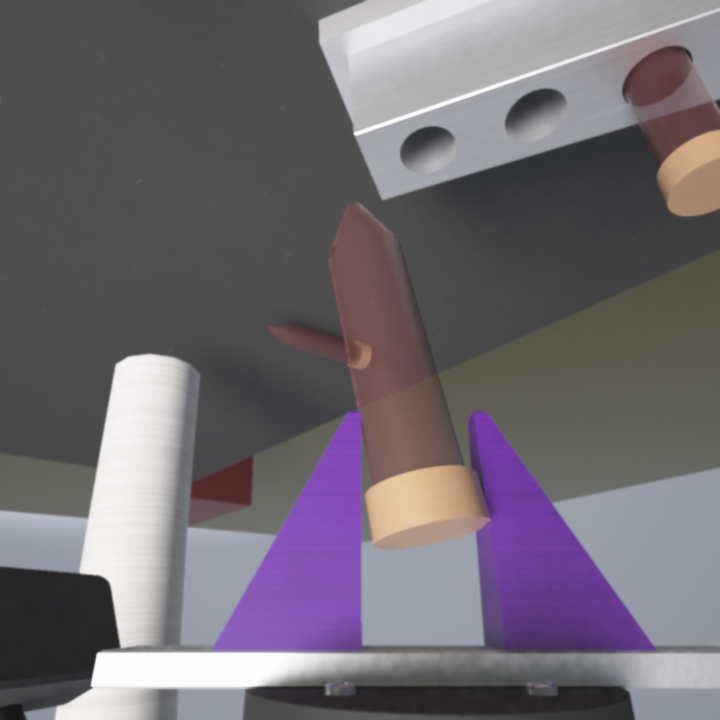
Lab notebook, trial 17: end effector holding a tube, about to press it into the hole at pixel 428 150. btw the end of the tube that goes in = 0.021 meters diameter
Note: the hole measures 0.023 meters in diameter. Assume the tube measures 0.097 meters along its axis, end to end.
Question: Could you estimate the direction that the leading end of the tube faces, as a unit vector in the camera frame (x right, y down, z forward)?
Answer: [-0.17, -0.86, 0.49]
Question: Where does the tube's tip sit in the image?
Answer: (354, 209)
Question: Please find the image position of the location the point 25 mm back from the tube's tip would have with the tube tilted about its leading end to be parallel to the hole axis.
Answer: (358, 275)
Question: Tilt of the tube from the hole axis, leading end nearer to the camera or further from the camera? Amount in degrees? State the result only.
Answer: 1.2 degrees further
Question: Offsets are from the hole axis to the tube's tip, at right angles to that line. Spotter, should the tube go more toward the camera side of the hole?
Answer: No
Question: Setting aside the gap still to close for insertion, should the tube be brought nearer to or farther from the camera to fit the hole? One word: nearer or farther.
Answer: farther
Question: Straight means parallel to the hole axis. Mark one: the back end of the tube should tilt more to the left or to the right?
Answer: left
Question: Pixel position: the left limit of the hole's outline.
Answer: (399, 155)
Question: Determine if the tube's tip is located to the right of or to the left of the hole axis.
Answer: left
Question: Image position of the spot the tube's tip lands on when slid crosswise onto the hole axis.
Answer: (447, 261)
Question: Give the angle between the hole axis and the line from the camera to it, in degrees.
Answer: 41.2
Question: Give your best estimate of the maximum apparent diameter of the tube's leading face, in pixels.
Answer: 17
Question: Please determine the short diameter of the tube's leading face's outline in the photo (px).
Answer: 13
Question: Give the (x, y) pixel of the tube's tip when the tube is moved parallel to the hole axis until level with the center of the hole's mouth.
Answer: (345, 90)
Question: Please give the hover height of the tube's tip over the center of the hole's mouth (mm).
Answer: 56.5
